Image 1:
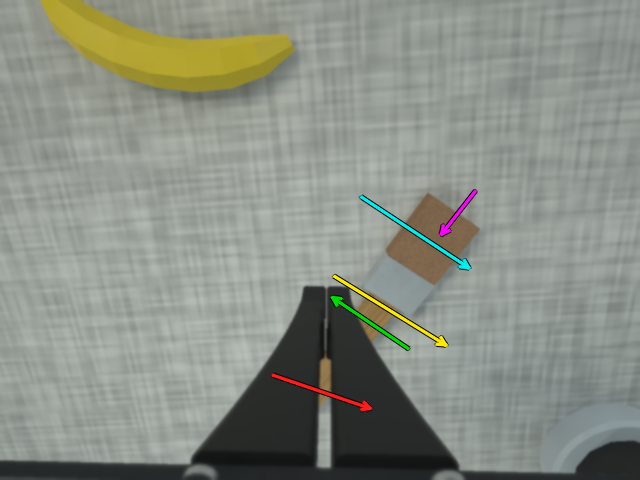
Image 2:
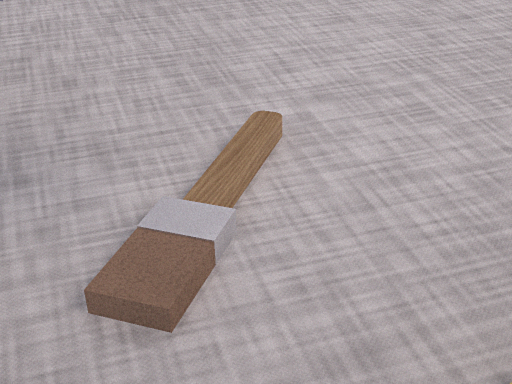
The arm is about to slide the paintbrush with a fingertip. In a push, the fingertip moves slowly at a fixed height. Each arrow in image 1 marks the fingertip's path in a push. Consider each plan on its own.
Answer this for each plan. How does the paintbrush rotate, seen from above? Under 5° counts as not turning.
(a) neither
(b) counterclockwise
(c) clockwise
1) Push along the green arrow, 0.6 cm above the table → c
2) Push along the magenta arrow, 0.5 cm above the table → a
